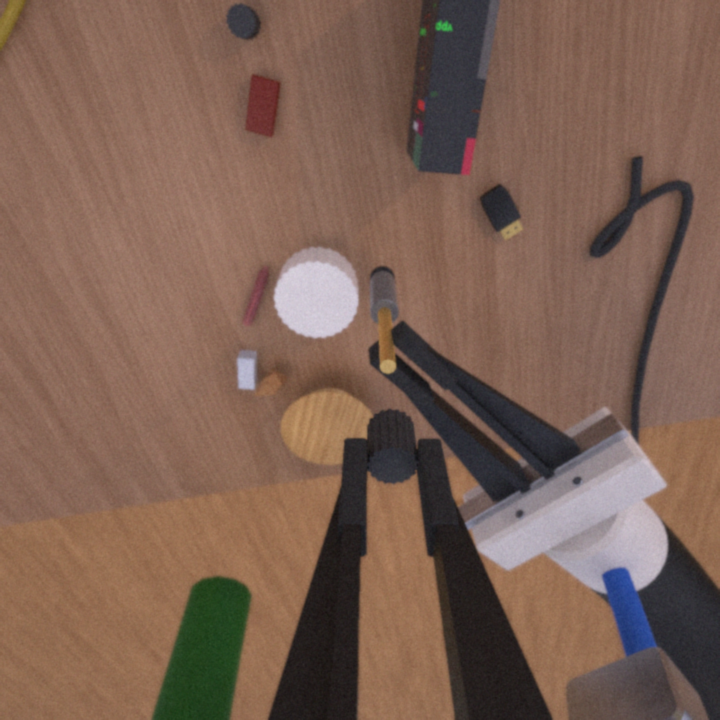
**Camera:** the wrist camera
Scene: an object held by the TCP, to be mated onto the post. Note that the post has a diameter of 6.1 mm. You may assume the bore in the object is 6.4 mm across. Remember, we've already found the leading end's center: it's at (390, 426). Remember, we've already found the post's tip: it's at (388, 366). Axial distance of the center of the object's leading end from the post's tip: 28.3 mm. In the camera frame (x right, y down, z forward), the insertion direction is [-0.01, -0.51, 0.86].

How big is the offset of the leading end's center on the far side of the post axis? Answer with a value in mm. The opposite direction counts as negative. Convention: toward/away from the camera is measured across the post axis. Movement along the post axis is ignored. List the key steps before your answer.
Leading end at (390, 426), post at (388, 366)
Gap along the axis ≈ 28.3 mm
Pushed straight on, it lands at (387, 381)
Its miss has a component of 15.1 px to the far side
Scale that way ≈ 2.2 px/mm
Offset = 15.1 / 2.2 = 6.9 mm
Answer: 6.9
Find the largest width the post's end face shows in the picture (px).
16
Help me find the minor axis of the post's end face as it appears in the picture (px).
14
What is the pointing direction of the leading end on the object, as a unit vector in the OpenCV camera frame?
[0.00, -0.54, 0.84]
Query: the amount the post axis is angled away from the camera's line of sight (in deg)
31
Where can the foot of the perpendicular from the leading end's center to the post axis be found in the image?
(390, 410)
